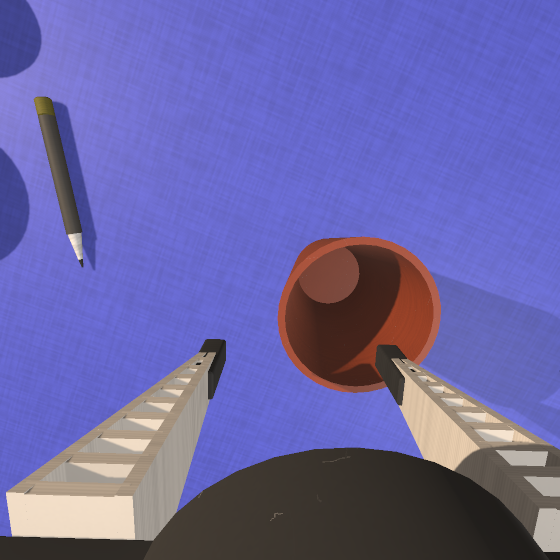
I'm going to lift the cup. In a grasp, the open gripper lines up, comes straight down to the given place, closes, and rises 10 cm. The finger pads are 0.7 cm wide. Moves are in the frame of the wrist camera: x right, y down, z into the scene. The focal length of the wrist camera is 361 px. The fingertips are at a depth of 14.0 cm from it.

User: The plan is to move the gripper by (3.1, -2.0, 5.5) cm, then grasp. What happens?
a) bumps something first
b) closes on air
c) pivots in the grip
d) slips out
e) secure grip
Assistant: a

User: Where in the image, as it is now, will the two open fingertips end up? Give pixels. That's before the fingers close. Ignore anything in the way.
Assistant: (298, 293) and (405, 296)

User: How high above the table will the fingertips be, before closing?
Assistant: 8.6 cm

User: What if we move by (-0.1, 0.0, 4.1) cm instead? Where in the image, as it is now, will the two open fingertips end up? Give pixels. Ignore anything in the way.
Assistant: (236, 334) and (351, 338)

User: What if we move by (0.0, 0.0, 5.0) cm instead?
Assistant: (240, 332) and (350, 335)

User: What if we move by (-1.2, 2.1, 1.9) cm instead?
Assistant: (204, 389) and (336, 393)

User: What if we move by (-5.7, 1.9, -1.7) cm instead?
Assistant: (51, 415) and (220, 420)
